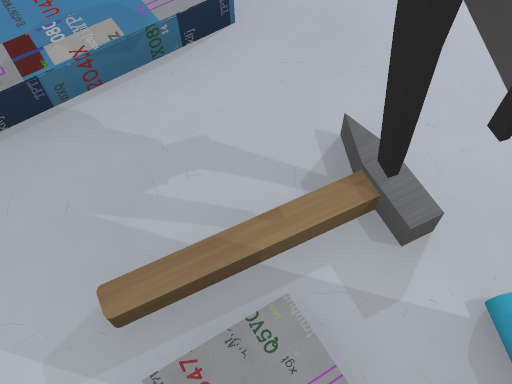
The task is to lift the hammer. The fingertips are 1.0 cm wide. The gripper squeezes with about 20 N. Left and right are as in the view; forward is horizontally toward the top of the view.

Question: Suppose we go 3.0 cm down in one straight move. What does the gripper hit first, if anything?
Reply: Nothing
